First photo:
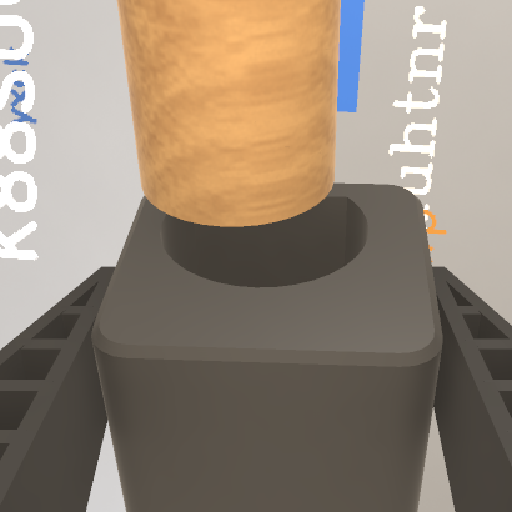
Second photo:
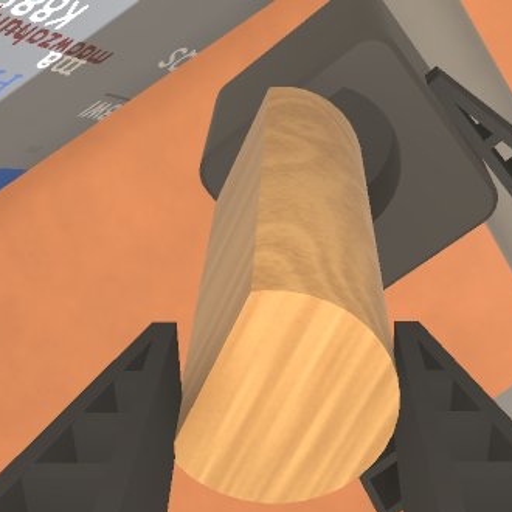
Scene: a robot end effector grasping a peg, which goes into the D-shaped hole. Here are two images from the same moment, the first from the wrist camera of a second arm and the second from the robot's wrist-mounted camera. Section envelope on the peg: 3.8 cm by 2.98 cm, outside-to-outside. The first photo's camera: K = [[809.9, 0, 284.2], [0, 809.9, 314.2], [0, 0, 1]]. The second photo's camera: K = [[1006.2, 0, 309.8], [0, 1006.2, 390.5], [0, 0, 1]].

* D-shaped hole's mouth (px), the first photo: (264, 226)
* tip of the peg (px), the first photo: (238, 175)
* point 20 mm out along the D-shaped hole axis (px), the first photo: (262, 131)
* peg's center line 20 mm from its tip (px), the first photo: (233, 77)
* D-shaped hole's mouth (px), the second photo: (319, 166)
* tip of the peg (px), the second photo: (282, 166)
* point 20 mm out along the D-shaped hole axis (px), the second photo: (321, 195)
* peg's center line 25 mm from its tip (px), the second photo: (281, 204)
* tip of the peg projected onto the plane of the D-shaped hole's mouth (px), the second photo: (283, 156)
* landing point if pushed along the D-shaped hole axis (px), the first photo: (239, 206)
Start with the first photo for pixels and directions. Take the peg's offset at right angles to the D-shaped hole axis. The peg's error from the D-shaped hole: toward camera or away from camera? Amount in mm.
Away from camera, 7.9 mm.
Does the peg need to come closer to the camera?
Yes.
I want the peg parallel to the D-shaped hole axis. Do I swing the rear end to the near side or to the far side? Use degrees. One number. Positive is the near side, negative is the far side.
0
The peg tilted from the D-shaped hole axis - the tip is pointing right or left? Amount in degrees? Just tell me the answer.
0 deg
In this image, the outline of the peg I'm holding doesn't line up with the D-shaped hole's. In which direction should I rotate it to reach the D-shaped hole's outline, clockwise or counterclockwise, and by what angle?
Clockwise, 26°.
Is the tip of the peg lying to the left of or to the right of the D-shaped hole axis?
left
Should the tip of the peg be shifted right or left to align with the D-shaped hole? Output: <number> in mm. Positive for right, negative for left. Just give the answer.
4.8
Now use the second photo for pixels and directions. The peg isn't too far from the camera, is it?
No, it isn't.
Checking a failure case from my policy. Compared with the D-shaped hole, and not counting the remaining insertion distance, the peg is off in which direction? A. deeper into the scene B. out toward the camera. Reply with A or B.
B
